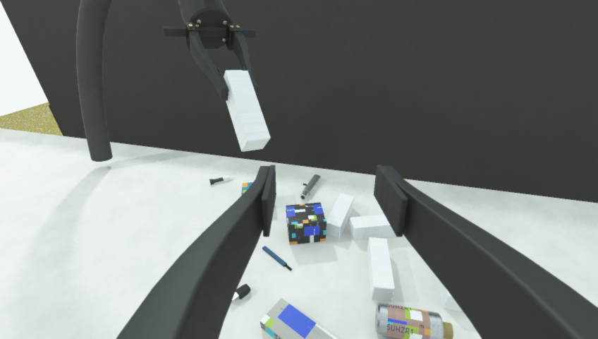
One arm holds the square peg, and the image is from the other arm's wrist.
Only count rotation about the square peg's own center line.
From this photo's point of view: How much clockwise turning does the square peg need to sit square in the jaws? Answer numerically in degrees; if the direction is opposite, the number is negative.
-5
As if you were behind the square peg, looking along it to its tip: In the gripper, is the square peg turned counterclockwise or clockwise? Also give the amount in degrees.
Counterclockwise, 5 degrees
